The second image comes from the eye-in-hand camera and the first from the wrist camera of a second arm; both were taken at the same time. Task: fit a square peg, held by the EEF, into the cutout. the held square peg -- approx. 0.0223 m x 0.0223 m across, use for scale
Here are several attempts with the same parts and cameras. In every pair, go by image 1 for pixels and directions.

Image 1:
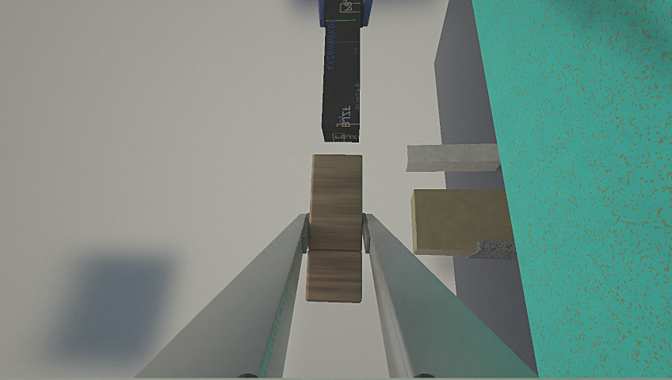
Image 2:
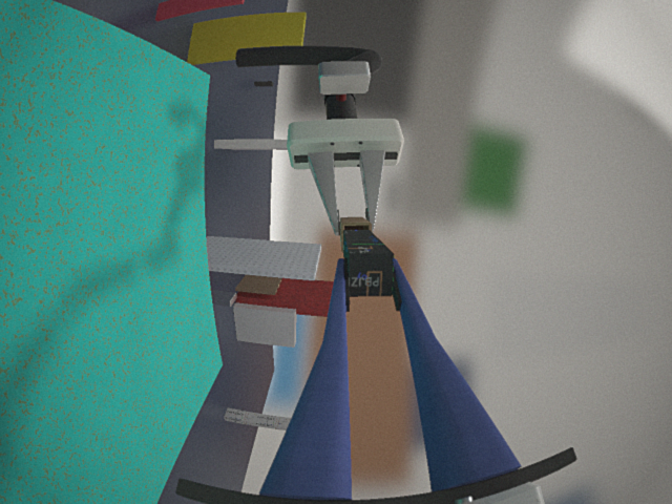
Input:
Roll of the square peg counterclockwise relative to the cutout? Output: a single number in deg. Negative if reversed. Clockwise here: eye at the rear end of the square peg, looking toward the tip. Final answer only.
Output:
-1

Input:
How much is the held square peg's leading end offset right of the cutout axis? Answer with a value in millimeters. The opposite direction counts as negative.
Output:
+1

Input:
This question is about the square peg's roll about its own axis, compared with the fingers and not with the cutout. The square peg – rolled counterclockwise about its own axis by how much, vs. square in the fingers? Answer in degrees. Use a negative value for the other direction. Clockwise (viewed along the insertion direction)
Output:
0
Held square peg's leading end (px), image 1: (341, 134)
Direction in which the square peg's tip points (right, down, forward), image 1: [-0.03, 0.97, -0.25]

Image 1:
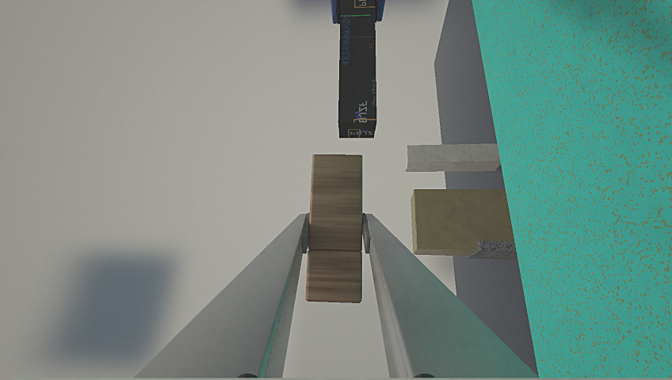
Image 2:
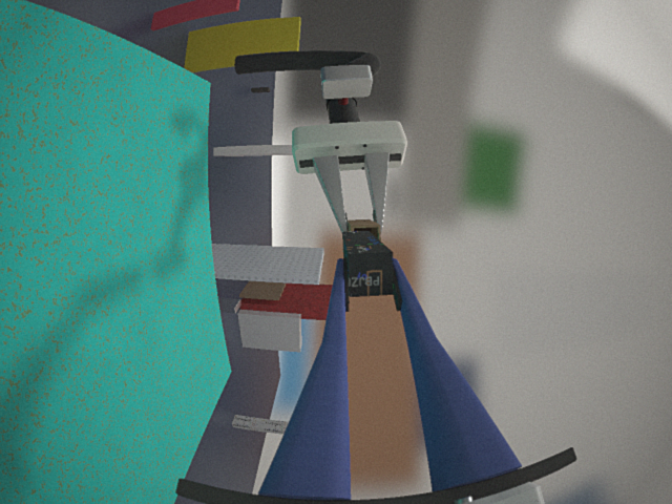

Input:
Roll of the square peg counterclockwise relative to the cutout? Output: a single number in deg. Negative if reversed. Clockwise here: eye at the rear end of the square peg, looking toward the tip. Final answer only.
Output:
0

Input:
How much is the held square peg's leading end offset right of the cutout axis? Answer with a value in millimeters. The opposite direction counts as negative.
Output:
+11

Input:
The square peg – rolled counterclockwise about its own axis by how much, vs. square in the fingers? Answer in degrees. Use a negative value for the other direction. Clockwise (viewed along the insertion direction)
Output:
+2
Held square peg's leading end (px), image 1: (356, 130)
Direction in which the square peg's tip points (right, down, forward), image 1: [-0.02, 0.97, -0.25]

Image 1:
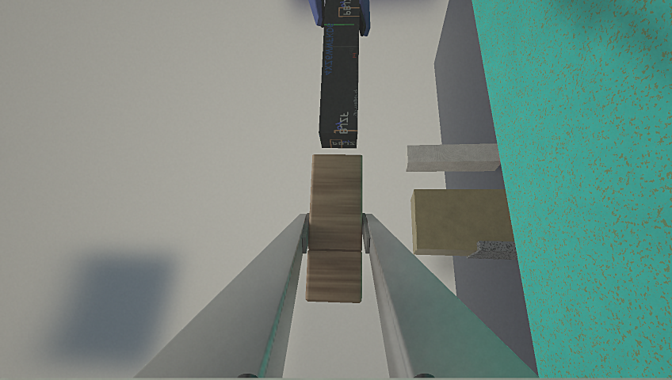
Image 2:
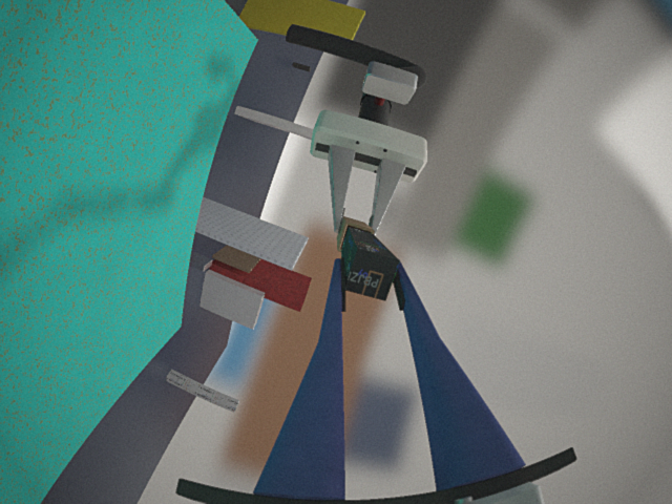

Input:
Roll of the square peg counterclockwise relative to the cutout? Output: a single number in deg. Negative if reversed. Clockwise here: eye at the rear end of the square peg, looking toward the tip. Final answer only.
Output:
0

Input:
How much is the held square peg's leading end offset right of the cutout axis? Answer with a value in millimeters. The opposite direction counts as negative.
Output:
0

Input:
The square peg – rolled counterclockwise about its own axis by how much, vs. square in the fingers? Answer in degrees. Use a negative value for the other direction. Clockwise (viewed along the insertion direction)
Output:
-16
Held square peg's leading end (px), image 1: (338, 141)
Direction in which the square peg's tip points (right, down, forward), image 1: [-0.03, 0.97, -0.25]

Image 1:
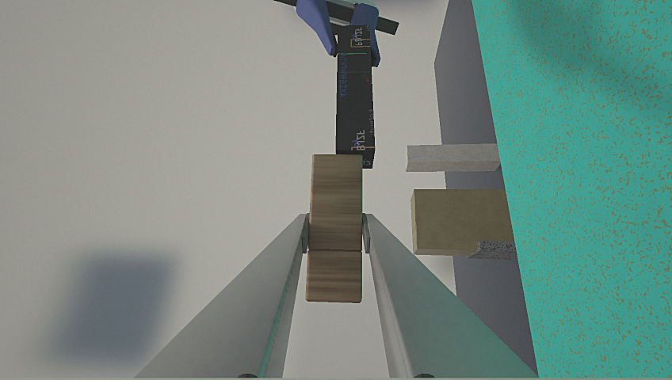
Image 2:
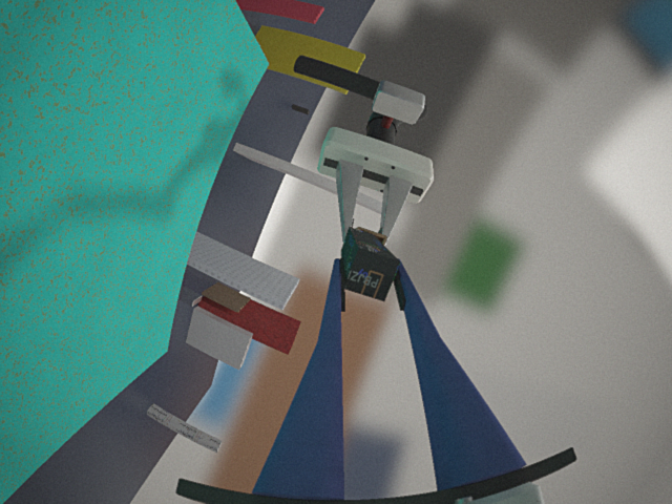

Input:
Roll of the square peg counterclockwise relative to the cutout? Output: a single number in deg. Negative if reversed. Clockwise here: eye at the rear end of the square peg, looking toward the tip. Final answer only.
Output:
0

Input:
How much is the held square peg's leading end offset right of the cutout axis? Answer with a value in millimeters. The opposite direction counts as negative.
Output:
+10

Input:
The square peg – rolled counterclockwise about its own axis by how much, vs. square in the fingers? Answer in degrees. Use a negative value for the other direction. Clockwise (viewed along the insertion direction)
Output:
-19
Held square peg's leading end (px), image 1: (354, 159)
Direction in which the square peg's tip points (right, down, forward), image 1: [-0.02, 0.91, -0.41]
